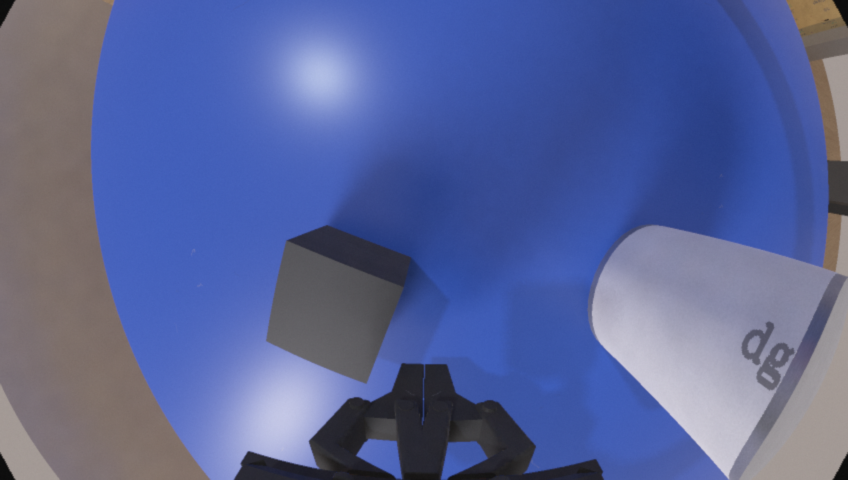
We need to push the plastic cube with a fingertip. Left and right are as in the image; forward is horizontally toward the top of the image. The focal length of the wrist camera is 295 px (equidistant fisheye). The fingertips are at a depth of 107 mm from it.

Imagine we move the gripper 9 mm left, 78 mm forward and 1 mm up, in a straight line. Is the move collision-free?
No.
